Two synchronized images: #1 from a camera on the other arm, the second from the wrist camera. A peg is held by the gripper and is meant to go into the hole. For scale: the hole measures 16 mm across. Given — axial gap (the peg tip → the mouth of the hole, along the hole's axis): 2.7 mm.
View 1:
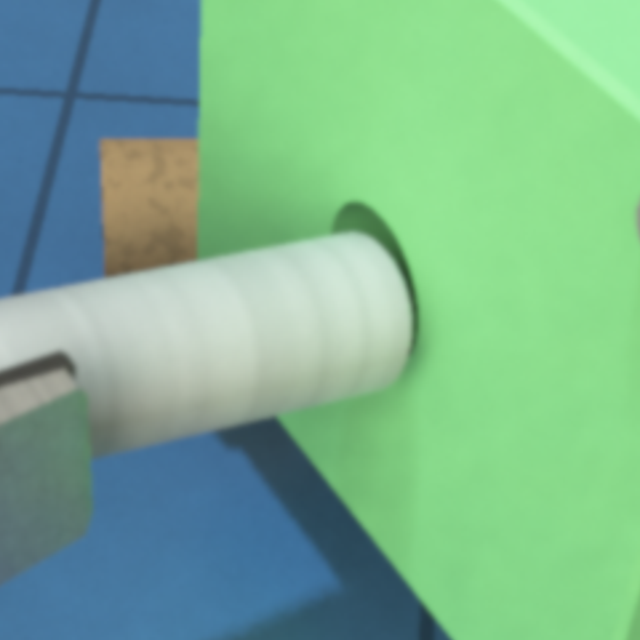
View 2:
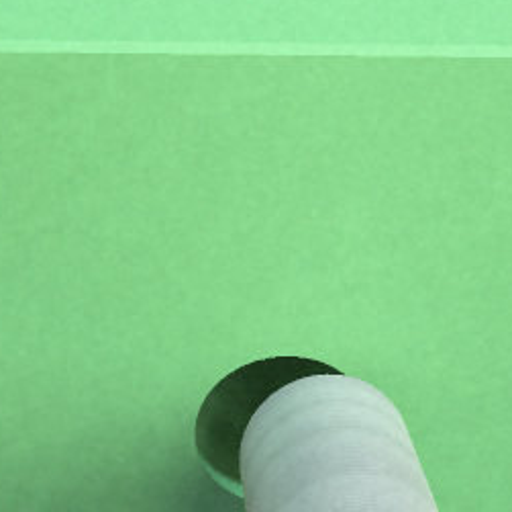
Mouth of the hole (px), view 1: (373, 282)
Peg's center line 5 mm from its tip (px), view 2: (331, 481)

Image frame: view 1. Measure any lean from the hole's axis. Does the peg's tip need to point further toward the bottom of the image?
No

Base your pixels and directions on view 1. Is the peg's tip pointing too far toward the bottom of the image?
Yes
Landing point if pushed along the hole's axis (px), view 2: (321, 431)
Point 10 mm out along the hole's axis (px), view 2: (290, 510)
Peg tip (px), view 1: (367, 311)
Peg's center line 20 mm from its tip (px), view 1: (186, 350)
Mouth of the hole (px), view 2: (283, 432)
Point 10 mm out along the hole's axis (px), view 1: (281, 314)
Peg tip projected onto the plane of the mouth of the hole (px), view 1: (391, 302)
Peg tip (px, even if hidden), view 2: (323, 451)

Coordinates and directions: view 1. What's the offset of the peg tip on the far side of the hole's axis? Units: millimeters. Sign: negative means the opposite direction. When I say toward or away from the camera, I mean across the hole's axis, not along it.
-2.4

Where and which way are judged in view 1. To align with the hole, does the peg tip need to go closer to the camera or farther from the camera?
Farther

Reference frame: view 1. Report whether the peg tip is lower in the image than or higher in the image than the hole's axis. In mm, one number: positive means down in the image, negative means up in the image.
2.4

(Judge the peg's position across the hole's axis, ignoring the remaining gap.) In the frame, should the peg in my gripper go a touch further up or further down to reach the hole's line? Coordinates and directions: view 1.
up

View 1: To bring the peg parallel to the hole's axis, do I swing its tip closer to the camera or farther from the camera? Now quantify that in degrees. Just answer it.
10 deg closer
